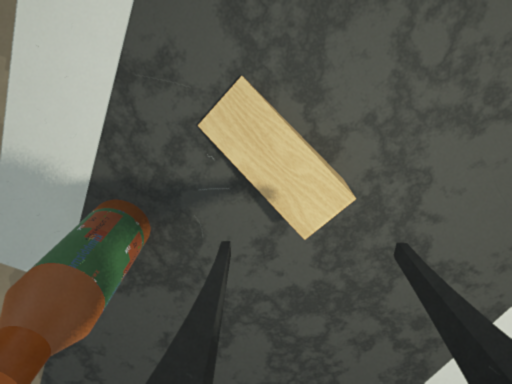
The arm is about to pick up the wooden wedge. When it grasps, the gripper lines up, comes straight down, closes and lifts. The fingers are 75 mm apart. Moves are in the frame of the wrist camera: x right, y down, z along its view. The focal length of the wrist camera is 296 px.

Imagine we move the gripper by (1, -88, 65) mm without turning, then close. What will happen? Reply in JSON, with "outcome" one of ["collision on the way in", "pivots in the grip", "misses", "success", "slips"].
{"outcome": "slips"}

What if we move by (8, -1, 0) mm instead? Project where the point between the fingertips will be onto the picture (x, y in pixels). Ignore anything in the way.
(330, 246)
